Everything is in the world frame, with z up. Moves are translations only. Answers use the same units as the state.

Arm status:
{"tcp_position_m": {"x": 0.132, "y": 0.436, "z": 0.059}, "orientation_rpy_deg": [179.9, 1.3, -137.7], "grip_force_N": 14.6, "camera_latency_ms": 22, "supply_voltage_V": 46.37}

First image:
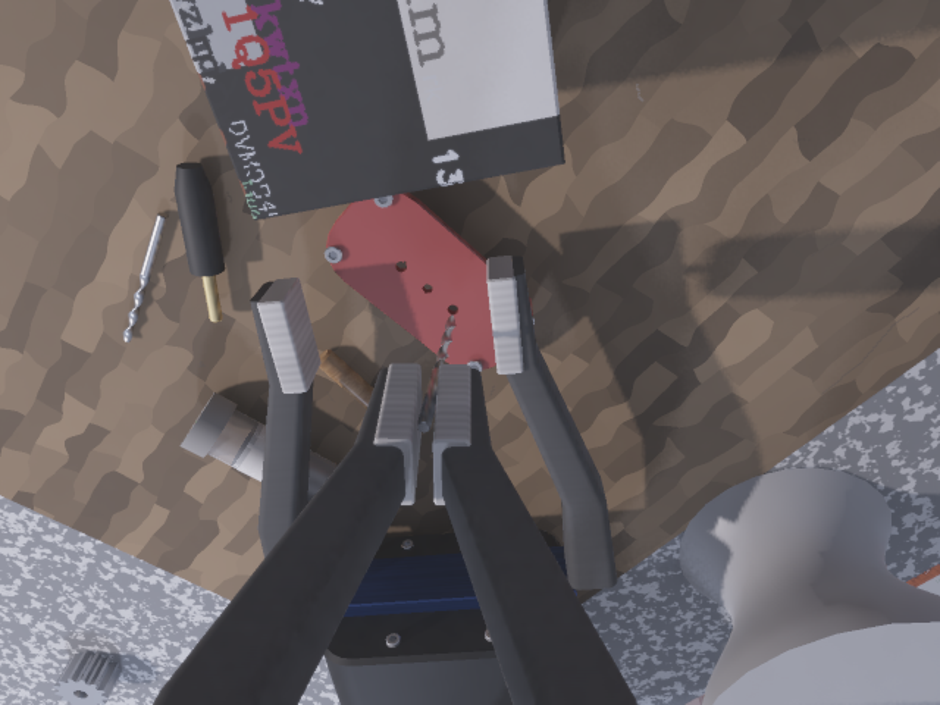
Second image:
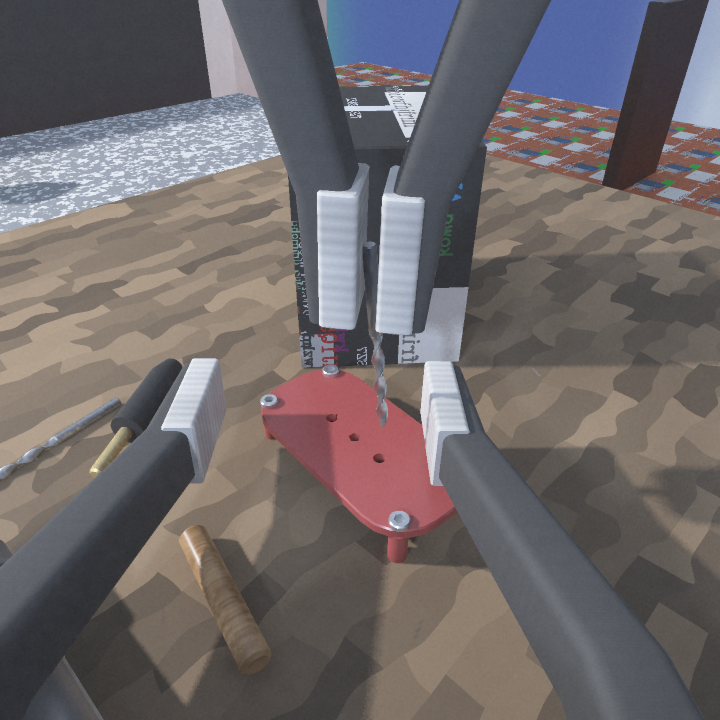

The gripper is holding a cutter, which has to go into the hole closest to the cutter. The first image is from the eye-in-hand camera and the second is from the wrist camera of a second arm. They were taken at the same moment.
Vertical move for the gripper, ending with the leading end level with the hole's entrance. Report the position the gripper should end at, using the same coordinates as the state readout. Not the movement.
{"x": 0.132, "y": 0.436, "z": 0.048}
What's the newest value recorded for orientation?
[179.9, 1.3, -137.7]
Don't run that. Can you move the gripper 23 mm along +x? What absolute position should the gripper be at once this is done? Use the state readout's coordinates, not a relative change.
{"x": 0.155, "y": 0.436, "z": 0.059}
